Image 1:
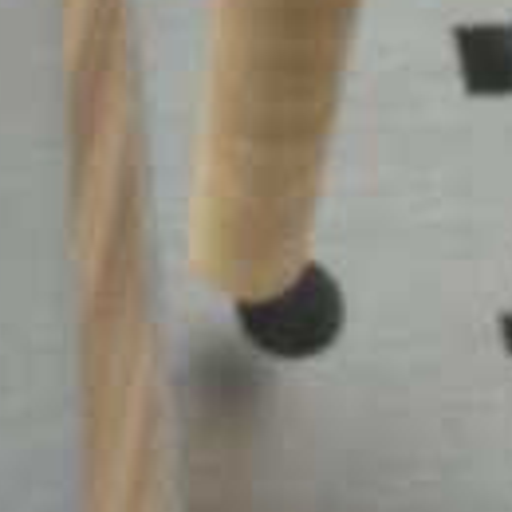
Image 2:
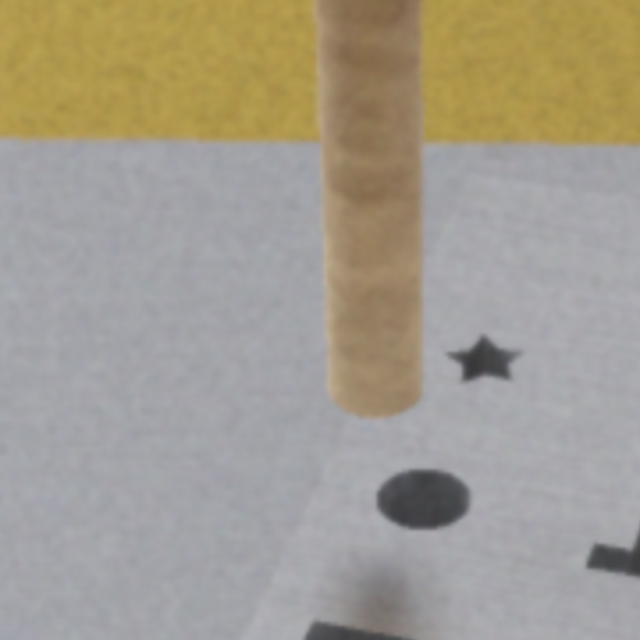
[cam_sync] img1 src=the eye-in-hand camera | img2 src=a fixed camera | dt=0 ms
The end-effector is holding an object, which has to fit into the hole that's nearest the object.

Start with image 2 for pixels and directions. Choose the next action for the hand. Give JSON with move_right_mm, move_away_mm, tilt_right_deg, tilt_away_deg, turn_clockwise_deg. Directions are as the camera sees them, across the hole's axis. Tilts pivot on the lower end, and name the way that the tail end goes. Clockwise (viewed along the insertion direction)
{"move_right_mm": 4.5, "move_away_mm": -0.8, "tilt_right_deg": 0, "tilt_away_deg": 0, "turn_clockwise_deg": 0}
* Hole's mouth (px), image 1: x=290, y=305
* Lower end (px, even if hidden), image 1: x=247, y=250
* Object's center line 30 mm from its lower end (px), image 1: x=279, y=44
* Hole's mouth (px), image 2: x=423, y=499
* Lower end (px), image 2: x=376, y=396
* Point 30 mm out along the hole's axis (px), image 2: x=422, y=246
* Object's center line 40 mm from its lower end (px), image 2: x=368, y=29
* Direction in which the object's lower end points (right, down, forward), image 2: [0.01, 0.76, 0.66]
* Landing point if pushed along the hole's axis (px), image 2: x=378, y=494
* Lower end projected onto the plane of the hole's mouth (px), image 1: x=238, y=315
